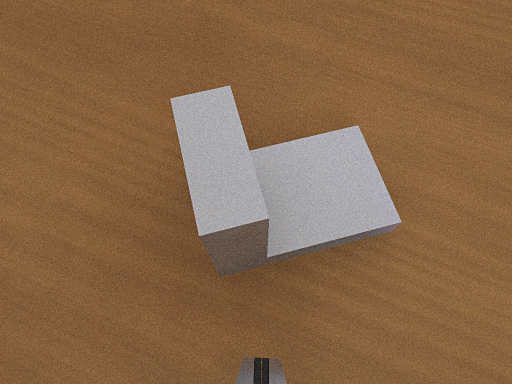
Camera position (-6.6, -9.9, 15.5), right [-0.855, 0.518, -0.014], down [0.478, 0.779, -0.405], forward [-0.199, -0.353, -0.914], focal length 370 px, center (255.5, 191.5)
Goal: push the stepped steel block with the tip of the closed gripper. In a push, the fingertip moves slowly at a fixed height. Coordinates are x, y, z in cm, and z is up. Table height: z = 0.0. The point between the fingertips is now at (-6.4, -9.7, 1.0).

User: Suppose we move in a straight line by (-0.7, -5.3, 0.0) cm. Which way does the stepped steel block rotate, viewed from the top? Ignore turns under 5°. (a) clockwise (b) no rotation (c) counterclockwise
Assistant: a
